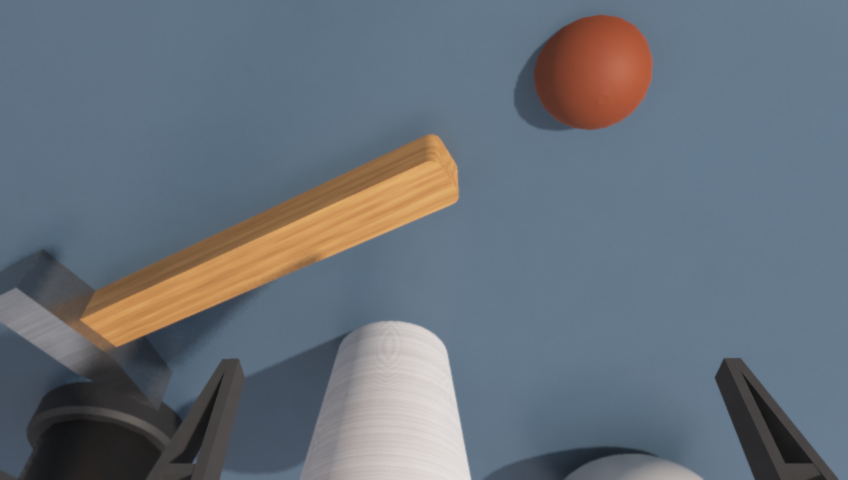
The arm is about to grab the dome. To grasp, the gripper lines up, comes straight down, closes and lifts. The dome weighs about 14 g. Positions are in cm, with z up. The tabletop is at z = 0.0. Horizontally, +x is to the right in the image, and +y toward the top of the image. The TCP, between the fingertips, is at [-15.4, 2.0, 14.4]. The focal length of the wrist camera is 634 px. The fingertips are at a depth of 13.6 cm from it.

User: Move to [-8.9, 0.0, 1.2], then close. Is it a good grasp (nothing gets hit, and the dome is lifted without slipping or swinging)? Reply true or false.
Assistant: false

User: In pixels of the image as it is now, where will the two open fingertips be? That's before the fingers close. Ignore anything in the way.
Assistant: [490, 126] and [751, 125]

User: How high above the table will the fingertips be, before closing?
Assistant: 1.2 cm

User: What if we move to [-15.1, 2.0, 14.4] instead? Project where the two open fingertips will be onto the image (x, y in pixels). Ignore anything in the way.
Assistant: [253, 368] and [730, 367]
